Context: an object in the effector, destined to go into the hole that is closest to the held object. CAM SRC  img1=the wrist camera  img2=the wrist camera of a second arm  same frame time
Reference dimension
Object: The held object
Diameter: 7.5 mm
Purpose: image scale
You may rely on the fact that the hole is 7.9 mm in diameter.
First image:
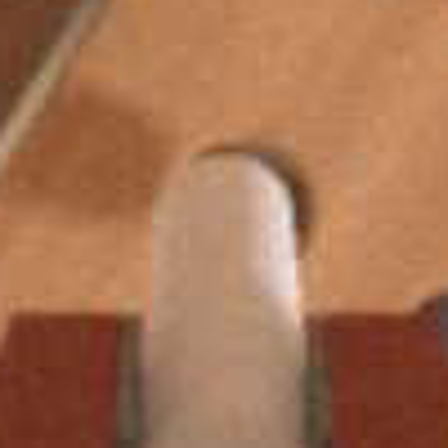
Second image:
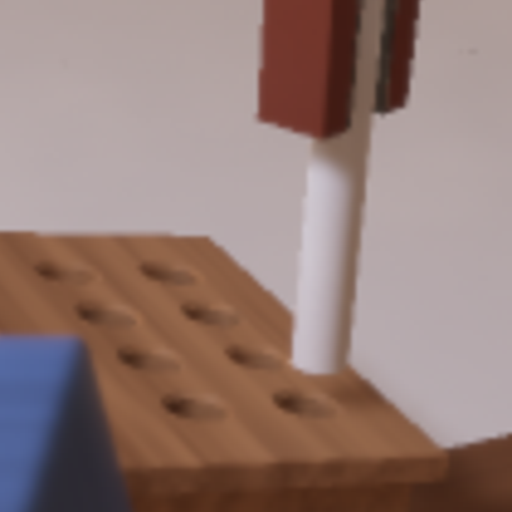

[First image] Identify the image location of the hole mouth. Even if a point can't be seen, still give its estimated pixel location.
(235, 211)

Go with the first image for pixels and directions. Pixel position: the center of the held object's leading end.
(223, 219)

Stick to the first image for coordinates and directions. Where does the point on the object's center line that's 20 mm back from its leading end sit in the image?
(223, 308)

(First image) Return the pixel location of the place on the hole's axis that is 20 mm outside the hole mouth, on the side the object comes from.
(196, 281)

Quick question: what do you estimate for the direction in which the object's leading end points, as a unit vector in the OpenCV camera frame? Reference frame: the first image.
[0.00, -0.16, 0.99]

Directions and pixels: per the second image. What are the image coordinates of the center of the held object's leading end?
(319, 362)

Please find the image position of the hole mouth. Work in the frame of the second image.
(307, 403)

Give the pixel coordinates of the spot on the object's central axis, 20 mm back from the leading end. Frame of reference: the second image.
(333, 221)

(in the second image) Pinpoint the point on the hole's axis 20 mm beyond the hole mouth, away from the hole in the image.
(334, 262)

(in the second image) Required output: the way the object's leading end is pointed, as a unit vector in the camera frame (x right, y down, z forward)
[-0.16, 0.92, 0.37]

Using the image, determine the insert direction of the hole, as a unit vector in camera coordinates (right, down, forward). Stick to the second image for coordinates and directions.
[-0.23, 0.93, 0.28]

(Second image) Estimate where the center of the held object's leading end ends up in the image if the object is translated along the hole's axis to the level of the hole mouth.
(311, 405)

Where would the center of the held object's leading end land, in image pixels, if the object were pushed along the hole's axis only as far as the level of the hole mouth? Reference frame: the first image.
(235, 200)

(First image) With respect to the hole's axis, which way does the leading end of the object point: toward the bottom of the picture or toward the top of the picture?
Up

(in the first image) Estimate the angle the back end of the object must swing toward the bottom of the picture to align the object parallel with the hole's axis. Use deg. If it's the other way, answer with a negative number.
-2.3

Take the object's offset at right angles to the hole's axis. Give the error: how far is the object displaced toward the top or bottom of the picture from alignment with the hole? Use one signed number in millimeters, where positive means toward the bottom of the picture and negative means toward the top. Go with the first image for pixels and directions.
-0.7 mm

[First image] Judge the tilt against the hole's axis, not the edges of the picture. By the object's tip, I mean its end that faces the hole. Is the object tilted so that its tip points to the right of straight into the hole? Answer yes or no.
no

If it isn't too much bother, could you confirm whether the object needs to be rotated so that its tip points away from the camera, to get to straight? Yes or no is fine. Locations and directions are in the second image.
No

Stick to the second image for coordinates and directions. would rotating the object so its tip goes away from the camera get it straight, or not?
no
